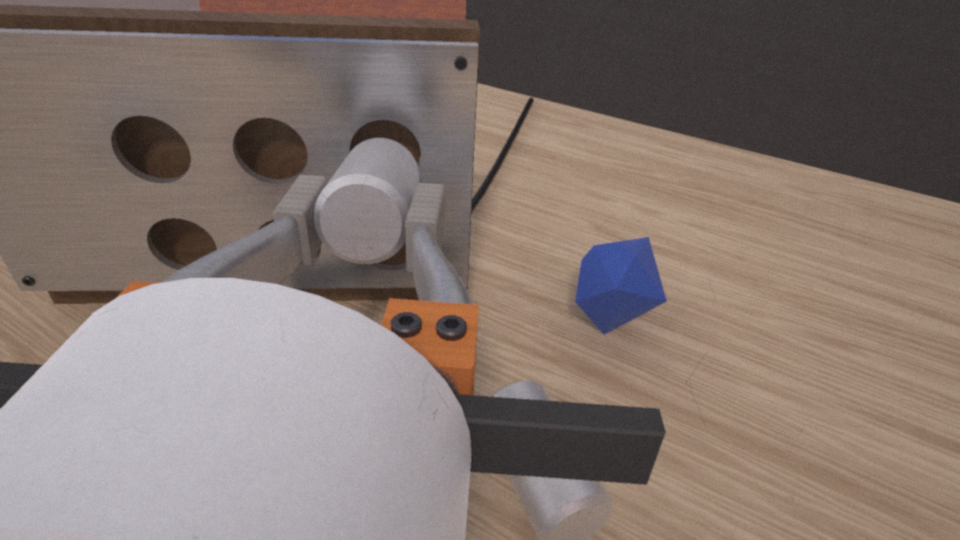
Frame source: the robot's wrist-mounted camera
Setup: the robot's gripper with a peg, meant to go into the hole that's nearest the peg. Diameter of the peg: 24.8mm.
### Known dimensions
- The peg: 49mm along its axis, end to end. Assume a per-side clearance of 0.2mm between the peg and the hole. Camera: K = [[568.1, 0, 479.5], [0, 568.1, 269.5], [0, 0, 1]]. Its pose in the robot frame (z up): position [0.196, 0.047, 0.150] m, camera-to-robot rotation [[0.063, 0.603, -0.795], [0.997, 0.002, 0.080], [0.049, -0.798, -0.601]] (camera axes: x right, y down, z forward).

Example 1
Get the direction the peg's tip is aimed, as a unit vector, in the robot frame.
[-0.97, 0.03, -0.22]
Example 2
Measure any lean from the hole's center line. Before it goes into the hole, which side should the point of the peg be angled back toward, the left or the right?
It should be angled back toward the left.
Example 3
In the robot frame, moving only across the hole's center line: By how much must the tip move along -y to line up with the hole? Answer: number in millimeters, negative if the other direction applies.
-0.2
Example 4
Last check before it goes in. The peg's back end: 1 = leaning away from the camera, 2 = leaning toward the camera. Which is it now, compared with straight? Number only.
2
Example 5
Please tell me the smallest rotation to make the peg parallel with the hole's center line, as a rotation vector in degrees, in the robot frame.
[0, 13, 2]
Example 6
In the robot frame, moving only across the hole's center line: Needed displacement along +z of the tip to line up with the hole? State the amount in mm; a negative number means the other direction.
0.0
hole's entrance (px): (385, 153)
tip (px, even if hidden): (382, 173)
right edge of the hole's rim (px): (420, 159)
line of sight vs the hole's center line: 26°
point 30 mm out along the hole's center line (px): (380, 195)
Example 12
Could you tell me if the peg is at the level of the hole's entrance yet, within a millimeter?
no
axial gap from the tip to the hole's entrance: 15.7 mm
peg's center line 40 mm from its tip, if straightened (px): (373, 240)
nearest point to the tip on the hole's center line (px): (382, 174)
